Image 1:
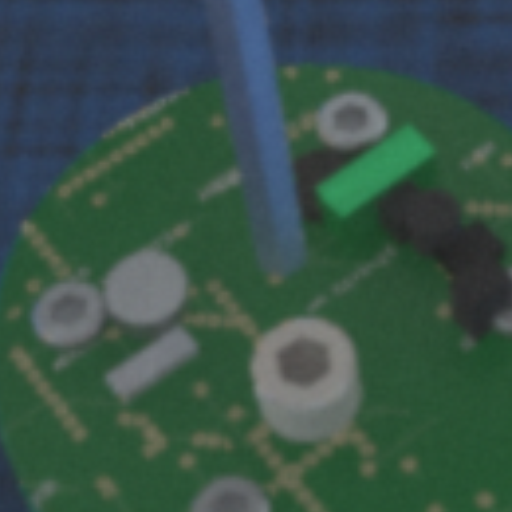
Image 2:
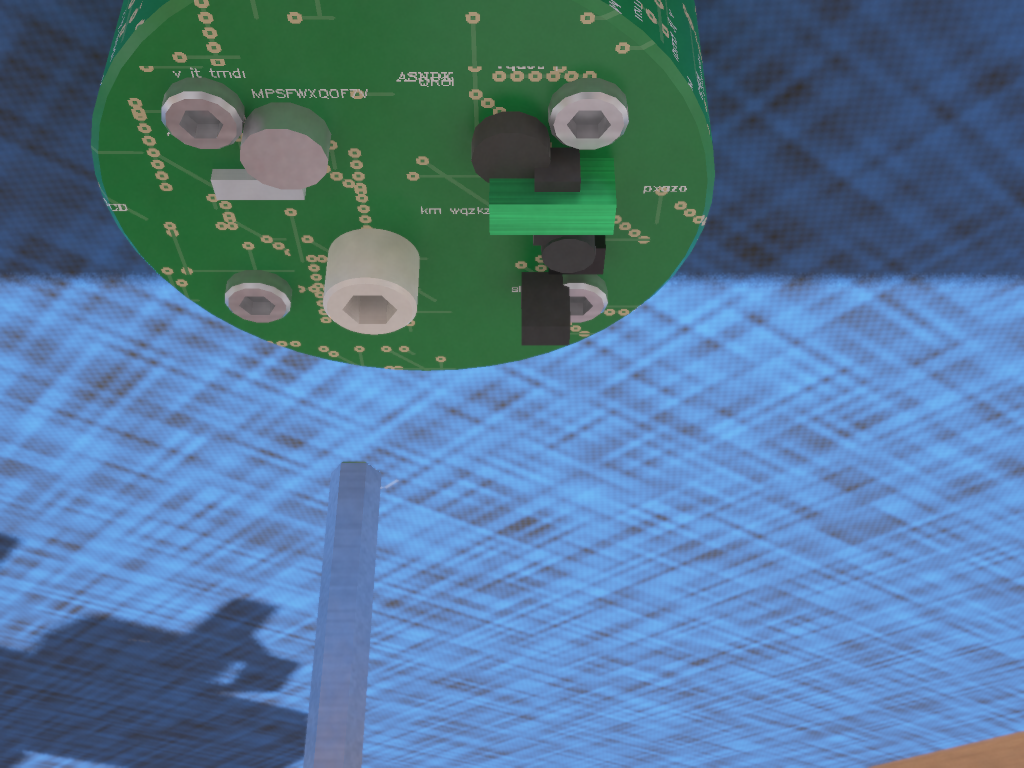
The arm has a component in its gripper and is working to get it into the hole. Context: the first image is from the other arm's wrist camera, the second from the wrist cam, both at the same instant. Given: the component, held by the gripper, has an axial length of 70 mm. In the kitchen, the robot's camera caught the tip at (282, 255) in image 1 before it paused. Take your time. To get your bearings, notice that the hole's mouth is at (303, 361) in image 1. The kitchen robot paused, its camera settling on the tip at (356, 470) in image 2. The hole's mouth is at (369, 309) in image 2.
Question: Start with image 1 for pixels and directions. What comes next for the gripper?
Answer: It's lined up and straight, so push it straight in.
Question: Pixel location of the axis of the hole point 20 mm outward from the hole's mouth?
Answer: (280, 240)
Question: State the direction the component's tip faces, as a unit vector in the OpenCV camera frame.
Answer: [0.03, 0.62, 0.78]
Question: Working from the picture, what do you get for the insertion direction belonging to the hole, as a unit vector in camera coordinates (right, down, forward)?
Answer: [0.03, 0.62, 0.78]
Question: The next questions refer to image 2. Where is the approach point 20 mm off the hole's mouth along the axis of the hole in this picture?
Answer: (353, 502)
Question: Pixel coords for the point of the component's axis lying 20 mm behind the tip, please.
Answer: (337, 704)
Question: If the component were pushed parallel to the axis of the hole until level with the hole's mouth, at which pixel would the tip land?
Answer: (370, 307)
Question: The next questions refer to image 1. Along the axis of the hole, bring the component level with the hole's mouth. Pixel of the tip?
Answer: (301, 358)
